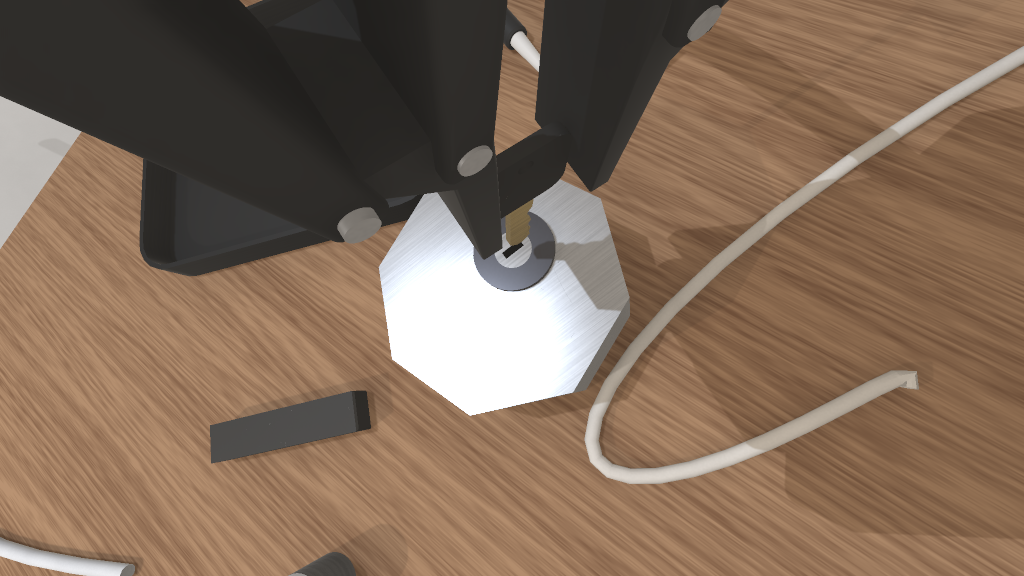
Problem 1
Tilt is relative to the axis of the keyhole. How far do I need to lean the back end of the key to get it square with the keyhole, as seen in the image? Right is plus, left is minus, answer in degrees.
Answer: -15°
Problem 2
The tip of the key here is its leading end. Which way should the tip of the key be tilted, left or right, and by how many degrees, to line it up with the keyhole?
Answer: Right, 15 degrees
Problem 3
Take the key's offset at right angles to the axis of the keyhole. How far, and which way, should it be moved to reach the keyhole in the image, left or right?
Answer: 4.6 mm left
